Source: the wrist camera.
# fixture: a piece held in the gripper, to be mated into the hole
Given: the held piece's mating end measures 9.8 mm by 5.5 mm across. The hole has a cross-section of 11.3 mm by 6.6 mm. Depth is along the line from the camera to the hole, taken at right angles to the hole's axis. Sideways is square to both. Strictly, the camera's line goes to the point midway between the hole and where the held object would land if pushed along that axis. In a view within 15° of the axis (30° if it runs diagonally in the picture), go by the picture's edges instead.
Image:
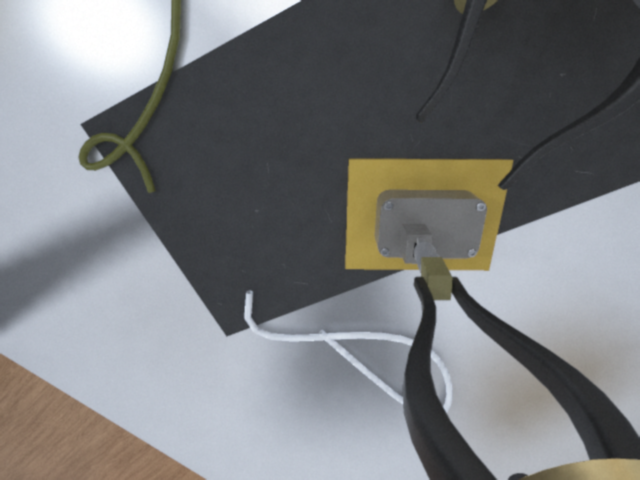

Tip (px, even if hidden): [420, 243]
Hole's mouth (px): [418, 250]
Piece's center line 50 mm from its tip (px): [432, 270]
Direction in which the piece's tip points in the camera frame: [0.13, -0.31, 0.94]
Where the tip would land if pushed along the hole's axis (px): [420, 242]
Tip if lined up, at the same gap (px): [419, 251]
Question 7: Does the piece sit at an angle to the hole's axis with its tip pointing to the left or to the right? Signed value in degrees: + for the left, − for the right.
-2.0
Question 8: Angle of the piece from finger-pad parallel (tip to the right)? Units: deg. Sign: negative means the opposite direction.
7.6
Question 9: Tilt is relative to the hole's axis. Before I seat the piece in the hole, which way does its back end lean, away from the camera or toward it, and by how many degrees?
Toward the camera, by 8.4 degrees.
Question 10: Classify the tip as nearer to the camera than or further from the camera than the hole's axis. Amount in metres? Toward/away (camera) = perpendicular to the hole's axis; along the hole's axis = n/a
Nearer, 0.0049 m
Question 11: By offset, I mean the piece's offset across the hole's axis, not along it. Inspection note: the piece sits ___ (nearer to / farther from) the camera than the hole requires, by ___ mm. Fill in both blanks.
Nearer to, 4.9 mm
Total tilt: 8.6°
